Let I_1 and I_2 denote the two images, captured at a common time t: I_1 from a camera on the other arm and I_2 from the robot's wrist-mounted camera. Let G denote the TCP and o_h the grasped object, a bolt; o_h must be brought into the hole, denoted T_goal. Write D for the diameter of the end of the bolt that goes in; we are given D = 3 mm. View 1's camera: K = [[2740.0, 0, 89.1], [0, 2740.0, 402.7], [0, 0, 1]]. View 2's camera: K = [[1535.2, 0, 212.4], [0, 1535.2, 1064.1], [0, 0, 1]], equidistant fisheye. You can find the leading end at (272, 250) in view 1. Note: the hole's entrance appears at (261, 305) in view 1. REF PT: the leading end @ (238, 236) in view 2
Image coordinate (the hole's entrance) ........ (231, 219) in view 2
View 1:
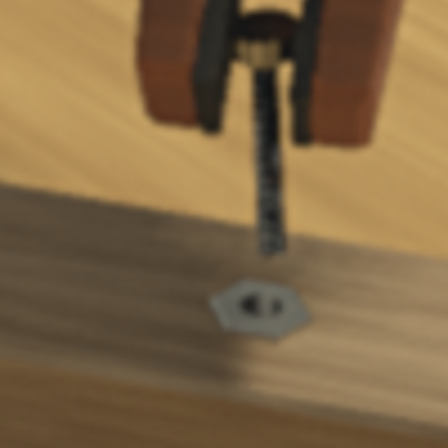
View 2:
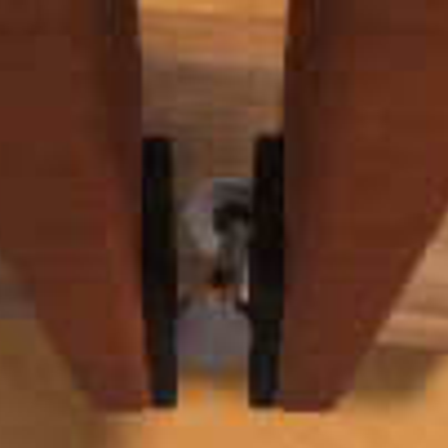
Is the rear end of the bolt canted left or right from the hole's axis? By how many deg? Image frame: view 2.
left, 6 deg

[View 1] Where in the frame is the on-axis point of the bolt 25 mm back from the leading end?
(263, 27)

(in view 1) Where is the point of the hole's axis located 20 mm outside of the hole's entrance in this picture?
(277, 130)

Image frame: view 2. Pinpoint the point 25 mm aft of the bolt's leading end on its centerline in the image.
(211, 333)

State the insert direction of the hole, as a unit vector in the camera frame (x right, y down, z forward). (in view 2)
[0.00, -0.75, 0.67]

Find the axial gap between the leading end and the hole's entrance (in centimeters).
0.65 cm

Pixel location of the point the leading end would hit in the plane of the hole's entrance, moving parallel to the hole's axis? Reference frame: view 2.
(237, 218)

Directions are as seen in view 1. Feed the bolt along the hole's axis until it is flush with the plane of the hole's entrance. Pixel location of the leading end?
(266, 305)
